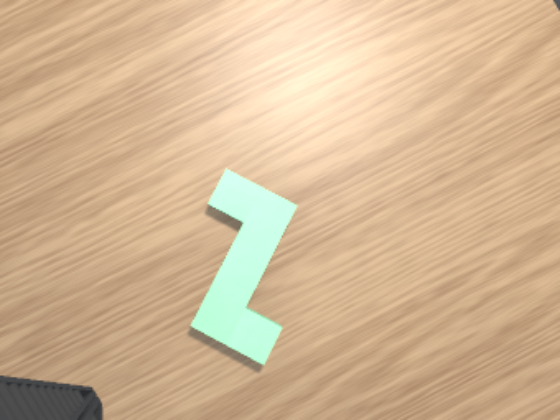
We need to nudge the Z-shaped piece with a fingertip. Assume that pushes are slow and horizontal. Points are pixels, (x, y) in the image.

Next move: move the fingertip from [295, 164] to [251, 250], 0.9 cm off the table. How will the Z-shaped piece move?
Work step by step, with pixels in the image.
In the image, it goes mostly down.
The center of mass is at [244, 264].
The push's line passes through the center of mass.
Pushing down, through the center of mass, slides it with almost no turn.
Answer: It slides along with almost no turn.
